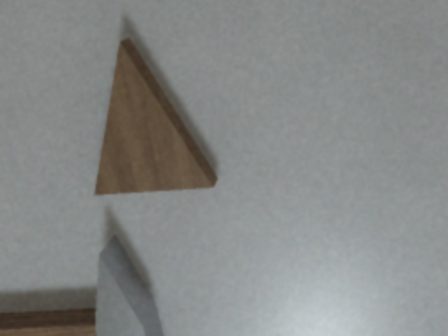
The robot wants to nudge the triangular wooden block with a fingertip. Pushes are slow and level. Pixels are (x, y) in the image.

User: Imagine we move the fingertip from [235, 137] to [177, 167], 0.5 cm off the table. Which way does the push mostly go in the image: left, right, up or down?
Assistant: left

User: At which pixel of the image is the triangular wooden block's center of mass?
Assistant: [147, 141]

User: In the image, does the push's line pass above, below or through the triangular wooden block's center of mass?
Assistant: Below it

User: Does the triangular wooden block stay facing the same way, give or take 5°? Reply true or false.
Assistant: false
